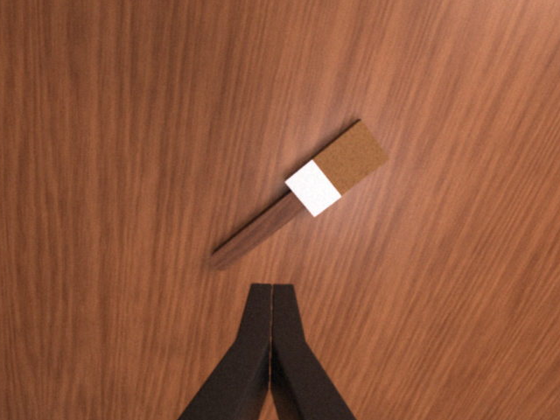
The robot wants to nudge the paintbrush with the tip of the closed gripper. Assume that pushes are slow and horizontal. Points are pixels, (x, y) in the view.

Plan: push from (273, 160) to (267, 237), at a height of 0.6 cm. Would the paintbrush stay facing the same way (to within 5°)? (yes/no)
no
